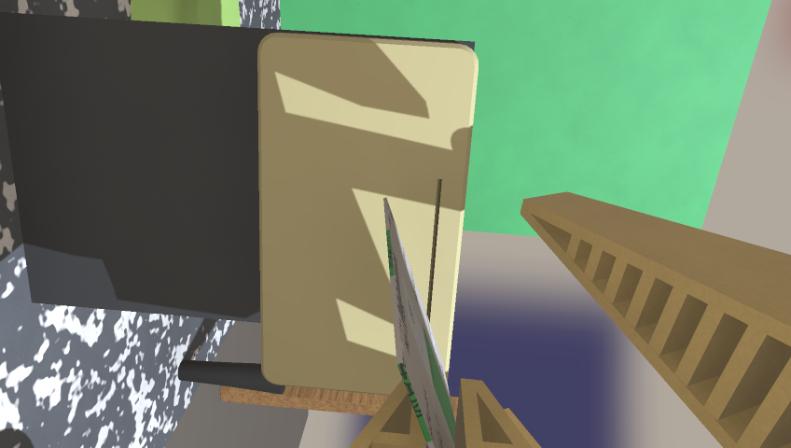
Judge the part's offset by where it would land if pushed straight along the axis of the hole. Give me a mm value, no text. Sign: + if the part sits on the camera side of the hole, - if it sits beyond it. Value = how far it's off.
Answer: -2

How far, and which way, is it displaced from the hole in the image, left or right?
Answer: 5 mm left

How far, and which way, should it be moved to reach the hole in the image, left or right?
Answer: 5 mm right

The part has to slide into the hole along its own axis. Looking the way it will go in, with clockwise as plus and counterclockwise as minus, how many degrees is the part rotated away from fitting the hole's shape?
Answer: -21.5°

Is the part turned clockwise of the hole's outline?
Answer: No.

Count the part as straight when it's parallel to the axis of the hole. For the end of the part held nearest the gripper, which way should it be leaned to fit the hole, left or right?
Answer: left

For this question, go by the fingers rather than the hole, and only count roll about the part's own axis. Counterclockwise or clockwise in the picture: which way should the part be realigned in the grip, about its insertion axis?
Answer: clockwise

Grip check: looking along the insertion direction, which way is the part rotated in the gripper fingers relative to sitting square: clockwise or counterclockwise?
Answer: Counterclockwise
